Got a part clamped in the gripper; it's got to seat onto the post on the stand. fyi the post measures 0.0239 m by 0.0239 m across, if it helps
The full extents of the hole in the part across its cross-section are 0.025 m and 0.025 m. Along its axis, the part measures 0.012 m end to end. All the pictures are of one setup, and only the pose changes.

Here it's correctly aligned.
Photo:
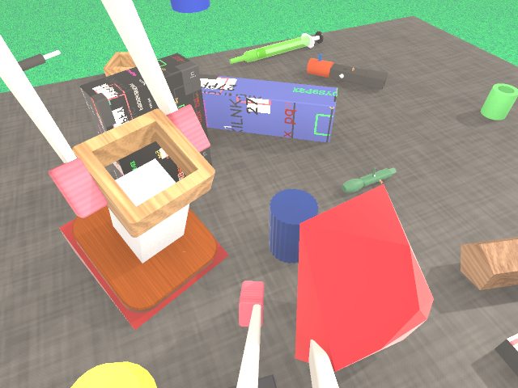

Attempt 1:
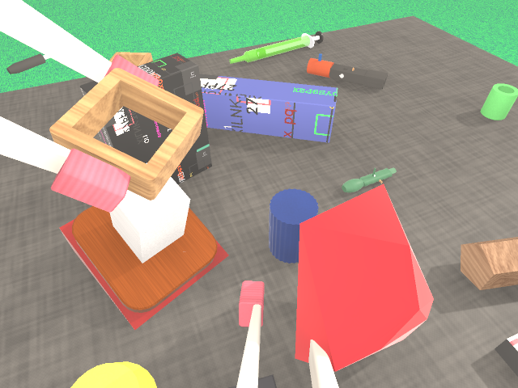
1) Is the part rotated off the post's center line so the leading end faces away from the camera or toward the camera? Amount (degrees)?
2° toward
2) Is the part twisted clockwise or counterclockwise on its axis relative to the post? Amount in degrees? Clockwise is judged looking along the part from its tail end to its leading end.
24° counterclockwise
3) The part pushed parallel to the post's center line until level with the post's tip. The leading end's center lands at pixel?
[137, 177]

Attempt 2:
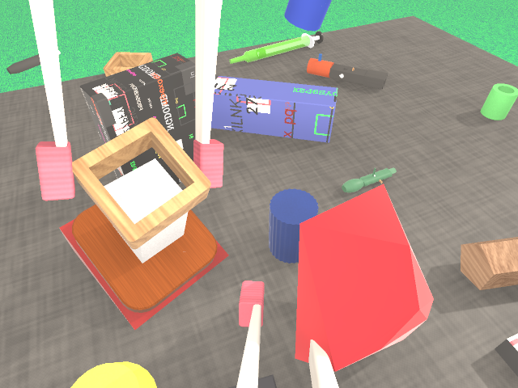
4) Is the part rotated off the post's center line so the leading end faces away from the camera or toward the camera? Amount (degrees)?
8° away
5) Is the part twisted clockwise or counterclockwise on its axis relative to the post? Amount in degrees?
1° counterclockwise
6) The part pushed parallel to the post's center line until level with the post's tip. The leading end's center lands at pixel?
[145, 196]
